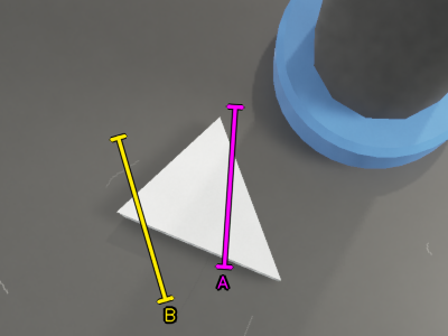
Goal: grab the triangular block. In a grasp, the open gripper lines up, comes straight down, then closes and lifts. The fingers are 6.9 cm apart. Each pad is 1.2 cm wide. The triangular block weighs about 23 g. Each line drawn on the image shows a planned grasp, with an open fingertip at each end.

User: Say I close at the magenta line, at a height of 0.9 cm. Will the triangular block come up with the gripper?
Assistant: Yes.
